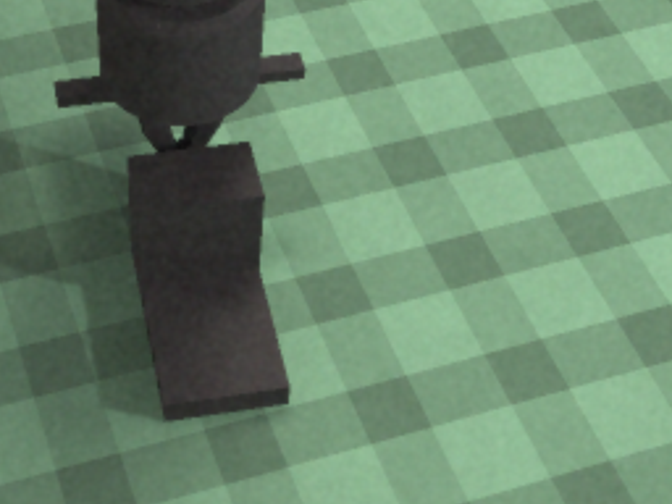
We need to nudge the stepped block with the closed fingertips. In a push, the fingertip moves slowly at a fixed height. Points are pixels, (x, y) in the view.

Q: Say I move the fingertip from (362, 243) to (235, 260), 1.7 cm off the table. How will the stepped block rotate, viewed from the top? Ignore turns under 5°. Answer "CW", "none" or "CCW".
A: none
